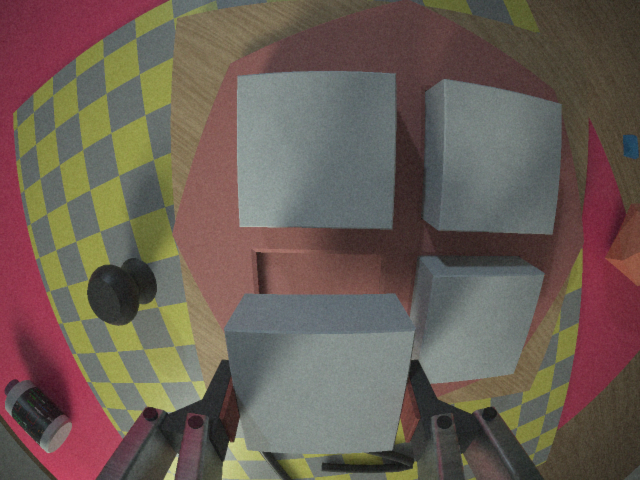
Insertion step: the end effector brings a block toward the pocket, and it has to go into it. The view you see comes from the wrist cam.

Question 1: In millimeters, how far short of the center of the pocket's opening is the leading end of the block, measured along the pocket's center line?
28 mm
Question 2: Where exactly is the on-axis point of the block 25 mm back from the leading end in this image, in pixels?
(319, 398)
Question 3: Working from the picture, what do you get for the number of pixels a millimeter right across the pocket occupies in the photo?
2.1
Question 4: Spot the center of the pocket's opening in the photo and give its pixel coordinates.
(317, 310)
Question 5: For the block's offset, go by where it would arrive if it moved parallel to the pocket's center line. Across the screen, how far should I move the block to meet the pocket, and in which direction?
3 mm to the left
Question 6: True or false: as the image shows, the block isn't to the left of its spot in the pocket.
True
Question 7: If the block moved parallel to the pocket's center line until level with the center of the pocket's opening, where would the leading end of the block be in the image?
(323, 321)
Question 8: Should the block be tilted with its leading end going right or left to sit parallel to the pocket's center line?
Right
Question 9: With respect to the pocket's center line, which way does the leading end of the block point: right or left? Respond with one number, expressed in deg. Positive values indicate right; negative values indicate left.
-3
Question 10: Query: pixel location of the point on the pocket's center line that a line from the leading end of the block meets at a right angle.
(313, 345)
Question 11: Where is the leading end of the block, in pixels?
(319, 357)
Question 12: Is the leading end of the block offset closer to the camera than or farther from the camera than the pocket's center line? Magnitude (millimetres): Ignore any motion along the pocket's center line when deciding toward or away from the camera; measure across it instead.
Farther, 6 mm
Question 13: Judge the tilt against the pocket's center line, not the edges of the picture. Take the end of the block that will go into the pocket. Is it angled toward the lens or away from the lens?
Away from the lens
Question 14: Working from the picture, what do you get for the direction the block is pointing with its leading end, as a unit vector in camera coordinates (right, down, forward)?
[0.00, -0.21, 0.98]
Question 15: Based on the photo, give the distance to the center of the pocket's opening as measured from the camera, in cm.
14.4 cm
